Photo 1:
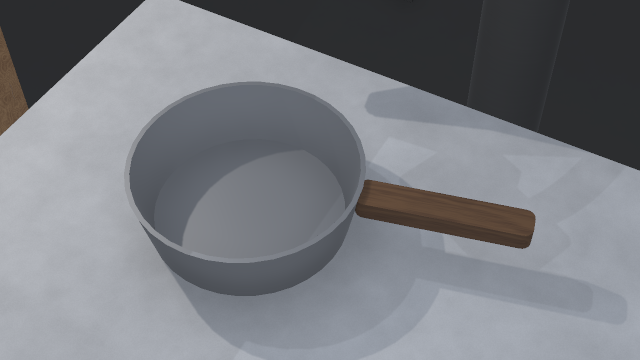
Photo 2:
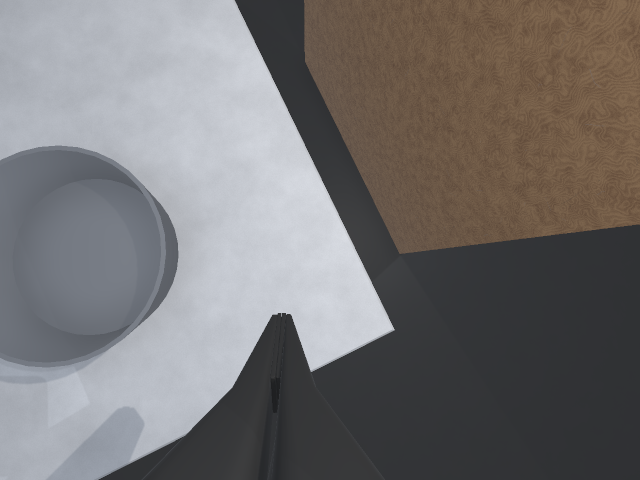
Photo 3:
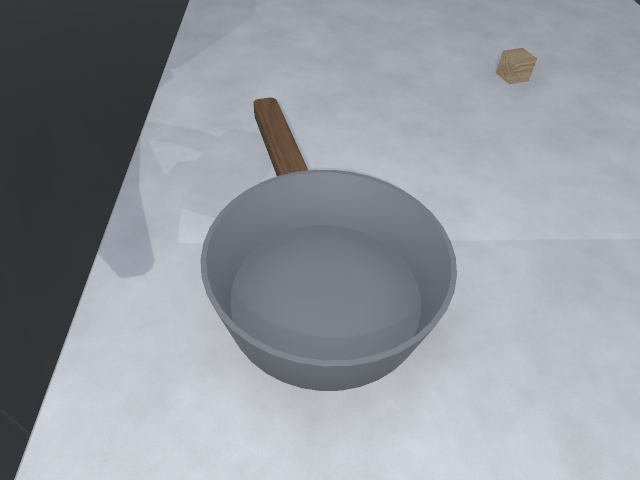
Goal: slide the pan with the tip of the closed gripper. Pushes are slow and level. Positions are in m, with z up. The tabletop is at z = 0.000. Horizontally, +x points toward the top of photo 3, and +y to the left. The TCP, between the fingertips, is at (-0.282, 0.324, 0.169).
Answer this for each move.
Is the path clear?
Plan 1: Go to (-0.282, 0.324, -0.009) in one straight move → No
